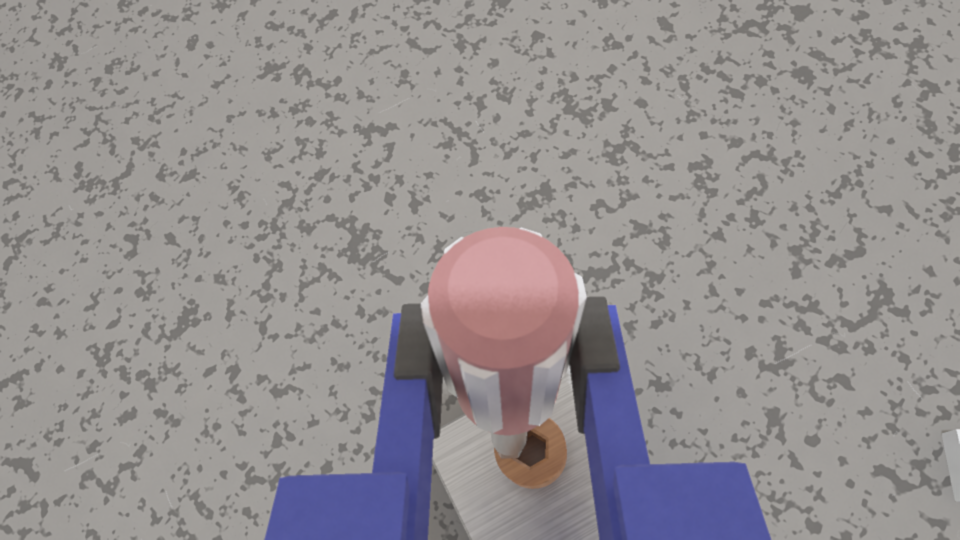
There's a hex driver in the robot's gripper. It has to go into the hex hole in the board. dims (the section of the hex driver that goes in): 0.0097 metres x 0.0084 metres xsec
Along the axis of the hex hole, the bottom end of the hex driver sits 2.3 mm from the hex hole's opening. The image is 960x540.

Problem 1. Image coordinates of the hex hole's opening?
(529, 448)
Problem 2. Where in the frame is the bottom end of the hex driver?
(509, 443)
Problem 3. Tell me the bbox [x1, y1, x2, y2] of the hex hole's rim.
[514, 430, 545, 465]
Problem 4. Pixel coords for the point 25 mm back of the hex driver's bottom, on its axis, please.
(508, 427)
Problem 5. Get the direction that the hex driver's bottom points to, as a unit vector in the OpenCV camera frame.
[0.04, 0.39, 0.92]
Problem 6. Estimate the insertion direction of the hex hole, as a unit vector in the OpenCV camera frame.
[0.13, 0.35, 0.93]
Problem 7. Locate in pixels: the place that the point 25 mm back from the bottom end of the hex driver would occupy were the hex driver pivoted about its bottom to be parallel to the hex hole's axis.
(500, 431)
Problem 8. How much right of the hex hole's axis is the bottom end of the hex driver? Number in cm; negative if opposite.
-0.59
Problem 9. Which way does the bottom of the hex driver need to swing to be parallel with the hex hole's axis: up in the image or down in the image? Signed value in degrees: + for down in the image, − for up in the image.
-2
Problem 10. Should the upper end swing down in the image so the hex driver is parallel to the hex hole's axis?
yes
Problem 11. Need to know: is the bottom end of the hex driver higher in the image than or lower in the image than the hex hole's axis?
higher
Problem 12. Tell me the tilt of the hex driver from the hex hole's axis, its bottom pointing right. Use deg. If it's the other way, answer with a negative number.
-5
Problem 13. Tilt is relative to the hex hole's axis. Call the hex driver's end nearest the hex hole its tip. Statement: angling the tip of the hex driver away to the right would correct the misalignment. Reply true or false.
true
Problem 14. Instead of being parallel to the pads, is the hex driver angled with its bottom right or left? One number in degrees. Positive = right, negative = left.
0
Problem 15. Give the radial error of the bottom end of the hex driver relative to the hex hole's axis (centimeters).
0.60
